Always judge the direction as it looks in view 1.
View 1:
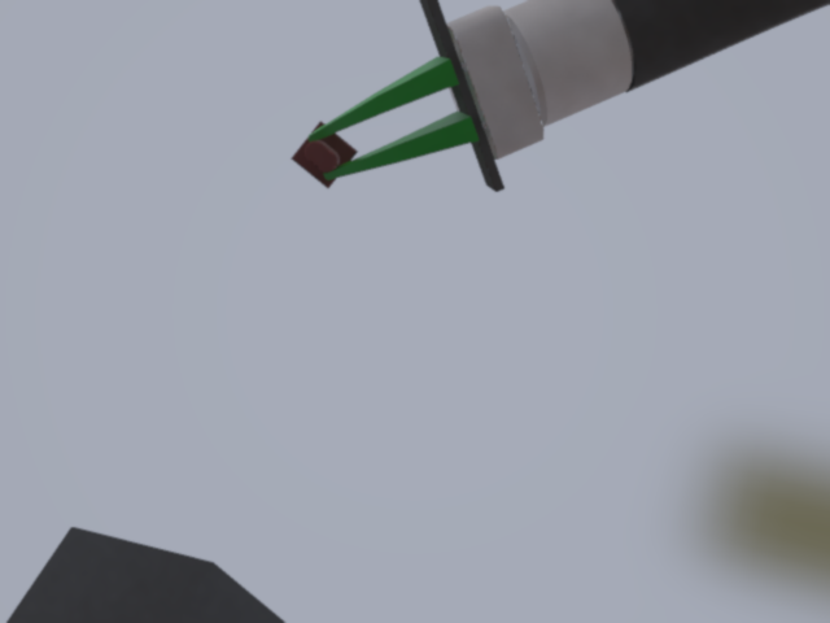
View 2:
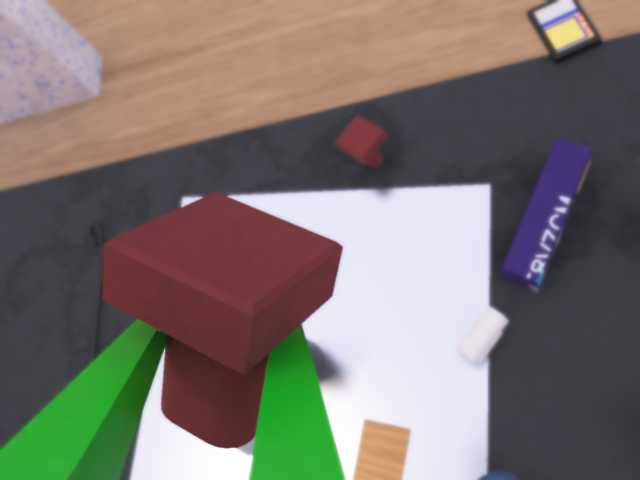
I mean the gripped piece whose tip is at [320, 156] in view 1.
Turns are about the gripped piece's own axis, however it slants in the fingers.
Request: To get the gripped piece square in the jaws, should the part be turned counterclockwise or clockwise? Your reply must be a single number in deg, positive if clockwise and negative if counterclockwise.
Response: 29
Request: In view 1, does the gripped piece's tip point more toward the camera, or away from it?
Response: toward
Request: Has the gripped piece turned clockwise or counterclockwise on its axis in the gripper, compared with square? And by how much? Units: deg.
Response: counterclockwise, 29°
